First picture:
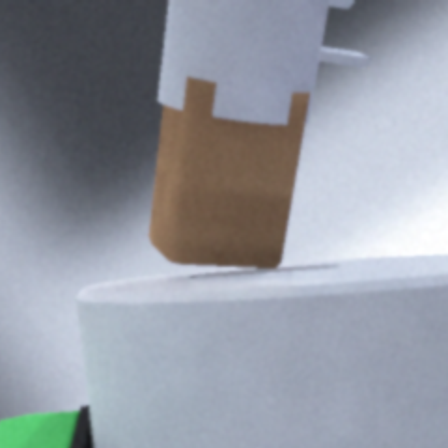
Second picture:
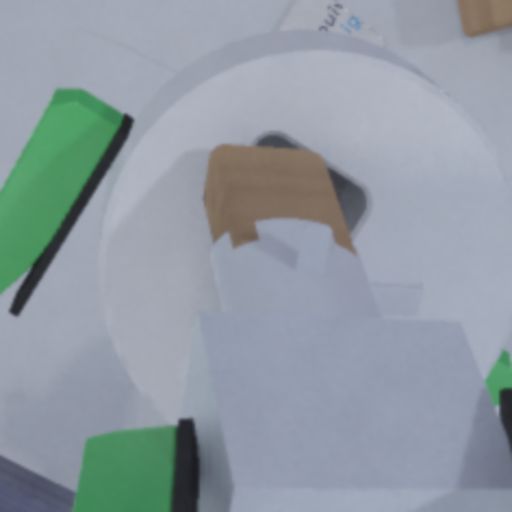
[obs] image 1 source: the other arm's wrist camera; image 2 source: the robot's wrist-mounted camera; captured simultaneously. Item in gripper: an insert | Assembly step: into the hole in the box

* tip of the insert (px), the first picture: (214,254)
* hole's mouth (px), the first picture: (266,270)
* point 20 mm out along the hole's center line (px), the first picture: (248,60)
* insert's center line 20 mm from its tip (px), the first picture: (244,47)
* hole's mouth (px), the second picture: (299,200)
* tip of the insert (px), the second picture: (262,177)
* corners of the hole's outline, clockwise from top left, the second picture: (266,127), (375,197), (329,269), (221,203)
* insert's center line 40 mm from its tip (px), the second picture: (336,432)
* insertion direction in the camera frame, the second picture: [-0.14, -0.48, 0.87]
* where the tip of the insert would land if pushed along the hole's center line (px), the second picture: (261,173)
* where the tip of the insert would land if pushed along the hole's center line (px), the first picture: (216,274)
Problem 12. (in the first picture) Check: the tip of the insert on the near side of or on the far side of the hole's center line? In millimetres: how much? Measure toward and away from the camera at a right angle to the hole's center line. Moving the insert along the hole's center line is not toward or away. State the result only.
far side, 0.6 mm
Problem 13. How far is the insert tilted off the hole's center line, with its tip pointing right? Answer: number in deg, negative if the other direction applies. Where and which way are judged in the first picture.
-13
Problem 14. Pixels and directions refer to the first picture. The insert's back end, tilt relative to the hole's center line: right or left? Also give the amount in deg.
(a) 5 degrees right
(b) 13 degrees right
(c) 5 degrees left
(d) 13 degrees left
b
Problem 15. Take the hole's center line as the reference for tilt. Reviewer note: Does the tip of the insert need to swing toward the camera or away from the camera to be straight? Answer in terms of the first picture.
The tip needs to swing 15° toward the camera.
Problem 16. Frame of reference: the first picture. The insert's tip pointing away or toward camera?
away
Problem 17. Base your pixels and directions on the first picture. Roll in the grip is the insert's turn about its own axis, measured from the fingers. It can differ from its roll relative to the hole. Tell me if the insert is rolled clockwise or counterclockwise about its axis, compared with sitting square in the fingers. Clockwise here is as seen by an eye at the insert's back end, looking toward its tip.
clockwise
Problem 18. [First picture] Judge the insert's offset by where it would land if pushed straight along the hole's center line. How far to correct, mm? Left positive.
-5.0 mm
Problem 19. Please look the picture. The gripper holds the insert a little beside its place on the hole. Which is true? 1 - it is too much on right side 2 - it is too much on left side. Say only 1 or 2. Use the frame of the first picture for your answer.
2
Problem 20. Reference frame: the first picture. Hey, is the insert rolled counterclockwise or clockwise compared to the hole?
counterclockwise
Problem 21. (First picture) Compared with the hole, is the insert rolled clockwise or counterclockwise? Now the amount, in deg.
counterclockwise, 25 degrees
